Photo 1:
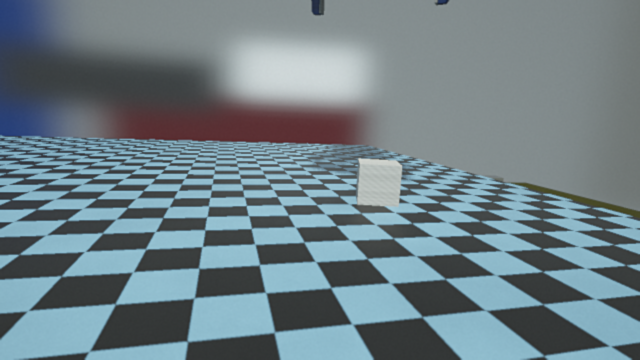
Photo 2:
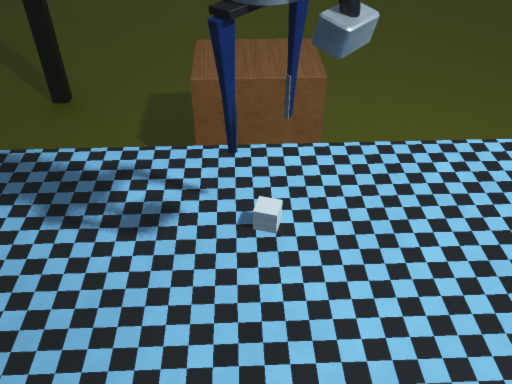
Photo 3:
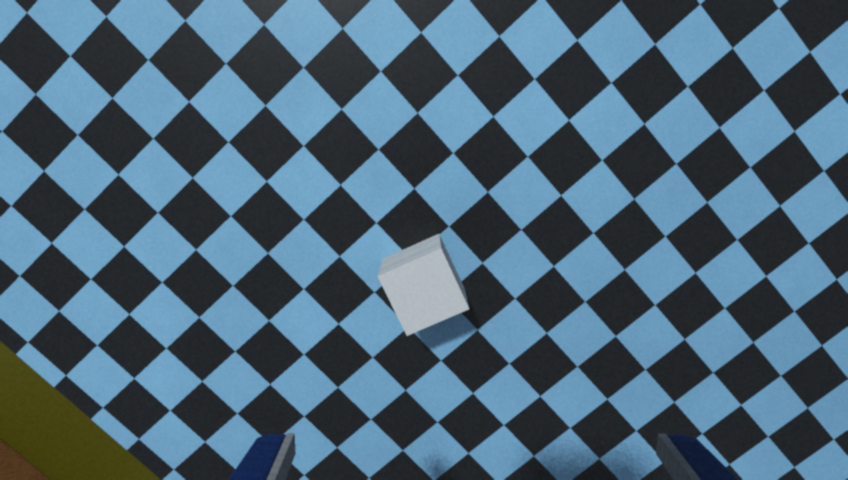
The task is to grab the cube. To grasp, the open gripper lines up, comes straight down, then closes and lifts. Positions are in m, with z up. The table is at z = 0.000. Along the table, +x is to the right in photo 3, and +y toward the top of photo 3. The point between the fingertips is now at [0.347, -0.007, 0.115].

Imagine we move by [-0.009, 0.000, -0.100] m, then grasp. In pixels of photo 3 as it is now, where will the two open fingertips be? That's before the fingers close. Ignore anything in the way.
[333, 286] and [519, 286]

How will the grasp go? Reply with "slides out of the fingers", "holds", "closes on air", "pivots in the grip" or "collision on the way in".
holds
